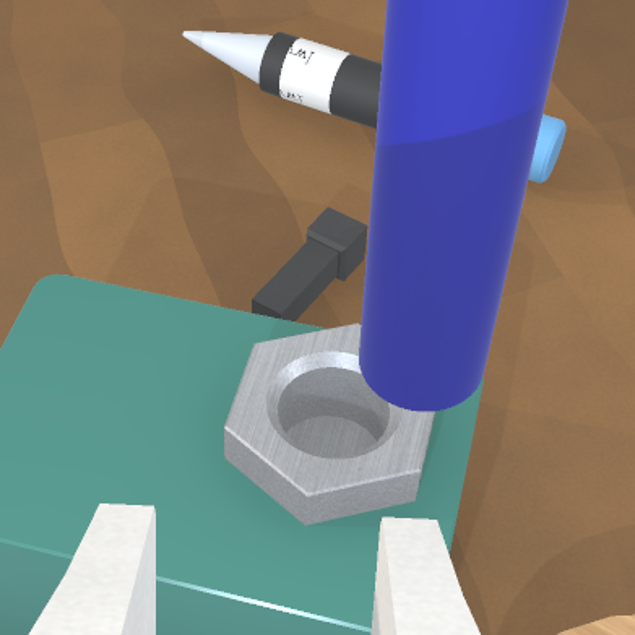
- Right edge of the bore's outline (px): (390, 410)
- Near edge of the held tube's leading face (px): (416, 411)
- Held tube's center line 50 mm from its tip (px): (461, 98)
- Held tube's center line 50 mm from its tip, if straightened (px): (470, 80)
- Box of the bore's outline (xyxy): [278, 360, 390, 448]

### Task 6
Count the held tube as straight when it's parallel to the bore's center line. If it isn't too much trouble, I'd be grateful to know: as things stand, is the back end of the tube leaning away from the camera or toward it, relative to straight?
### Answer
Toward

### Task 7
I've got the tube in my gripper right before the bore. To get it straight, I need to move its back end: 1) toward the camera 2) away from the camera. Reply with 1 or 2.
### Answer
2
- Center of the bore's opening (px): (334, 403)

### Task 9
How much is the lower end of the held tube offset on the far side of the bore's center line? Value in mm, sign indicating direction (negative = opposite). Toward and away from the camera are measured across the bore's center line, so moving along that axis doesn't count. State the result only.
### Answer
-12.7
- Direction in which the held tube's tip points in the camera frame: [0.02, 0.57, 0.82]
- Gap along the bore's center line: 29.3 mm
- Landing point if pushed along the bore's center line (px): (401, 472)
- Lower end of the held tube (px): (421, 359)
